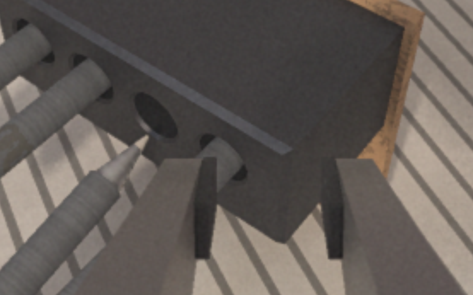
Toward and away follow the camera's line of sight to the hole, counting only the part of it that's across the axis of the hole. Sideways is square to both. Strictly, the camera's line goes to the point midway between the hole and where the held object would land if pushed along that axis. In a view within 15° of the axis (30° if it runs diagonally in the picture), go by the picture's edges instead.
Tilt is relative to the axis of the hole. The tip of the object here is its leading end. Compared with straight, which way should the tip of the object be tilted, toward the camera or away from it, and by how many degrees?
Away from the camera, 6°
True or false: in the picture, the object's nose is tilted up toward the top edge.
True
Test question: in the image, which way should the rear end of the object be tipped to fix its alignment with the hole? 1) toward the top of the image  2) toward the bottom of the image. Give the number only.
1
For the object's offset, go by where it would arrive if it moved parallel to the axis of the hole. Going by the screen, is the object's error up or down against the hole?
The error is down on the screen.
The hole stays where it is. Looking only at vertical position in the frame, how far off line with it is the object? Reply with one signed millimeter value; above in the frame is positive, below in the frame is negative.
-2.5 mm
